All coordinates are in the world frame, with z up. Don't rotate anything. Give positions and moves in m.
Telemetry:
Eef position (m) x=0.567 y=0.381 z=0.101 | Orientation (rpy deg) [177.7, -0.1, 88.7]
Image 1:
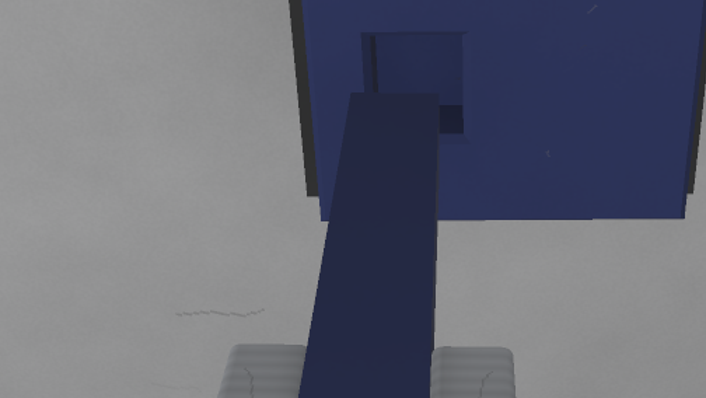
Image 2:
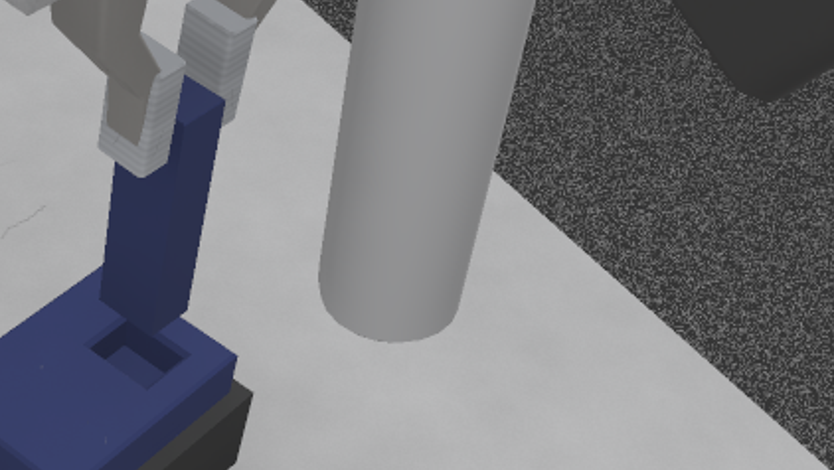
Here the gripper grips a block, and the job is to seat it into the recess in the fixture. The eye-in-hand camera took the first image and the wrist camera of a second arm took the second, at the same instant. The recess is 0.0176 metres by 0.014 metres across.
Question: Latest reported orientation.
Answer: [177.7, -0.1, 88.7]
